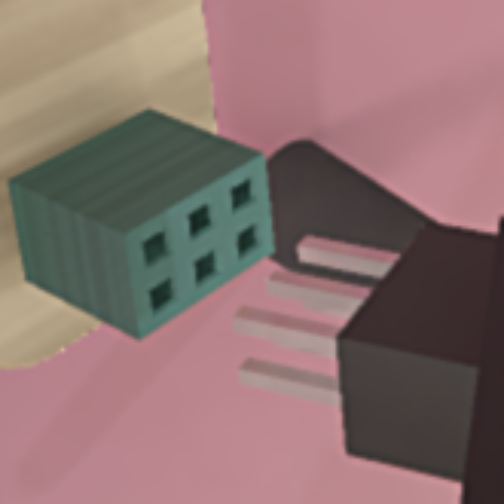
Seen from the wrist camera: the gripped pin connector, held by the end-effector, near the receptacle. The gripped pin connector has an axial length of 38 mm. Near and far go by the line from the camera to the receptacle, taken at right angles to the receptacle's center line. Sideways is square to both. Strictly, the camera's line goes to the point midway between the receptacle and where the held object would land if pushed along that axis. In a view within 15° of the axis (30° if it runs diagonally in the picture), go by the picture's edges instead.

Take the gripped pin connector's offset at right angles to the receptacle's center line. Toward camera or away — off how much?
4.0 mm toward the camera.
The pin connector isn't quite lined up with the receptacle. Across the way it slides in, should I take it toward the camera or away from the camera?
away
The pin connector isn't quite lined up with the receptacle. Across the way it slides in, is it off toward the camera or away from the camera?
toward
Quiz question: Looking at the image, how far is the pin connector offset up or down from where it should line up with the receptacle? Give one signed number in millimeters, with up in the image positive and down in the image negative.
-2.3 mm
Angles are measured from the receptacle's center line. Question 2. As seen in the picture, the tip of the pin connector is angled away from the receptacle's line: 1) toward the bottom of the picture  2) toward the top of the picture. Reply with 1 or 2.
1
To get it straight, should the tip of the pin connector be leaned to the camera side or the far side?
Lean it 10° to the far side.
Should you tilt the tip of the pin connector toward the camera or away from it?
away
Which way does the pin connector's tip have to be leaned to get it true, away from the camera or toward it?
Away
